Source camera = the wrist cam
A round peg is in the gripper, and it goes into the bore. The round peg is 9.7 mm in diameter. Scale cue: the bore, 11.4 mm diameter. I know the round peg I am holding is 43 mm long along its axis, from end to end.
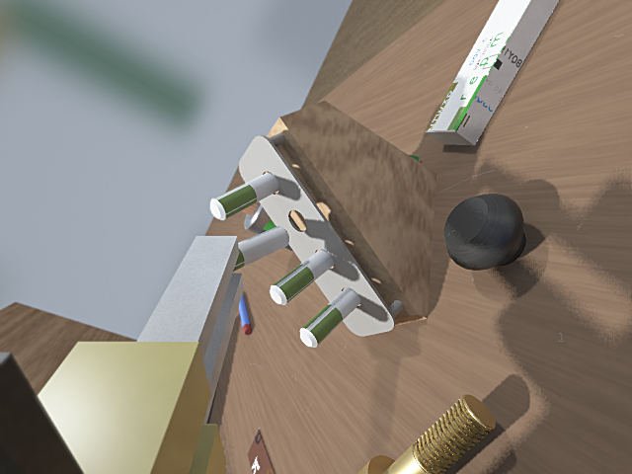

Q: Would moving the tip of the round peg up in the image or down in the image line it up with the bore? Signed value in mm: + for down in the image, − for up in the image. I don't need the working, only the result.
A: -2.2
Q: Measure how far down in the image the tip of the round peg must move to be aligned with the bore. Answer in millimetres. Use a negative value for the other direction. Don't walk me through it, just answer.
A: -2.2
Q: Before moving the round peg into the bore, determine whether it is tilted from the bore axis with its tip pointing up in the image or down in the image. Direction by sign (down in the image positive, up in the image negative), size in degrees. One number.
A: 8
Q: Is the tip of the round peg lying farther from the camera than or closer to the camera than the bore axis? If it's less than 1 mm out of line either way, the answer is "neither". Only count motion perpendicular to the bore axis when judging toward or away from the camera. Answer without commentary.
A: neither
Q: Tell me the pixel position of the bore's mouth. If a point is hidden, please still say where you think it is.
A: [297, 221]
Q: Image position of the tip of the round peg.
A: [284, 235]
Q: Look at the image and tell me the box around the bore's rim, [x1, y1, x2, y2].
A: [288, 210, 306, 232]
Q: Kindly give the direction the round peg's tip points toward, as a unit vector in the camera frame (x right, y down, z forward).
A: [0.71, -0.35, 0.61]
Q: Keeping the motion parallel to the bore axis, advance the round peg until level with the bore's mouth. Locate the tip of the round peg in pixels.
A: [300, 224]
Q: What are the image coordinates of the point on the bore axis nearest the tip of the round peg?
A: [281, 231]
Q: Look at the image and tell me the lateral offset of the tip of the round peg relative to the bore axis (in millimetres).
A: 2.2 mm
